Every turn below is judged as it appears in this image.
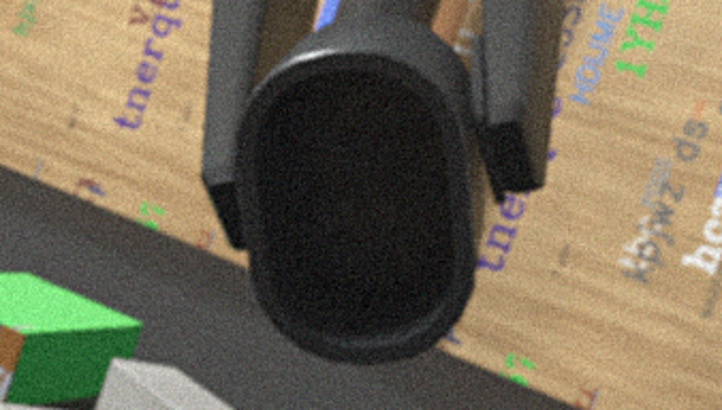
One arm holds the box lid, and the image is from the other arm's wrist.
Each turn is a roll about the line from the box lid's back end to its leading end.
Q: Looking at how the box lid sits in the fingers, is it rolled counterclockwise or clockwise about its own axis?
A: Clockwise
